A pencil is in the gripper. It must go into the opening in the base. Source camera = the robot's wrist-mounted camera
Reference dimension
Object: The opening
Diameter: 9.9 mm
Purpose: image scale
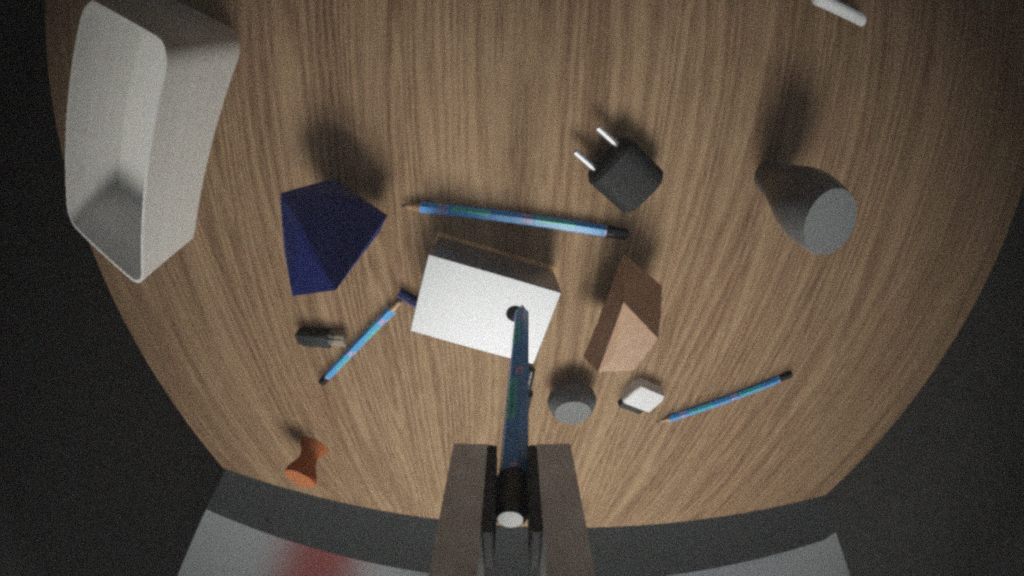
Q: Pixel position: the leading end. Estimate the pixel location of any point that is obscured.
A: (522, 305)
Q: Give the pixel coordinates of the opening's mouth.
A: (514, 313)
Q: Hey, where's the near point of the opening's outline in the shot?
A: (514, 306)
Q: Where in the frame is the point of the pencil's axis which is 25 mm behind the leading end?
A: (521, 321)
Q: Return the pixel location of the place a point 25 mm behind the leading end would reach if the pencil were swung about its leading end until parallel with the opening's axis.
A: (524, 325)
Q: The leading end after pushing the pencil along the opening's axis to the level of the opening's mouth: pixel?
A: (521, 296)
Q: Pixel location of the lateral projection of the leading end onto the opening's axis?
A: (515, 322)
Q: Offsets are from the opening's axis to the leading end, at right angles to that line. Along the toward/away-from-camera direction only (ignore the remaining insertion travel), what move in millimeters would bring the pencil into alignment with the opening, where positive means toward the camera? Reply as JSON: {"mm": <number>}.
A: {"mm": -10.4}
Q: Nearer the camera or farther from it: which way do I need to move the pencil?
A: Farther from it.
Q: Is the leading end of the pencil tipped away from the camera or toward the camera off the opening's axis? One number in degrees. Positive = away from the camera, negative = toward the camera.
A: 5
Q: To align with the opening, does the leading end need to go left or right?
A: left
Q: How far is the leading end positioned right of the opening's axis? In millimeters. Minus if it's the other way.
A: 4.5
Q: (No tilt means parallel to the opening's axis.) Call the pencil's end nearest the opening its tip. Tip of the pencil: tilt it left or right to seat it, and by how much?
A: Left by 3°
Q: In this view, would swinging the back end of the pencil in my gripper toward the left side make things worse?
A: Yes
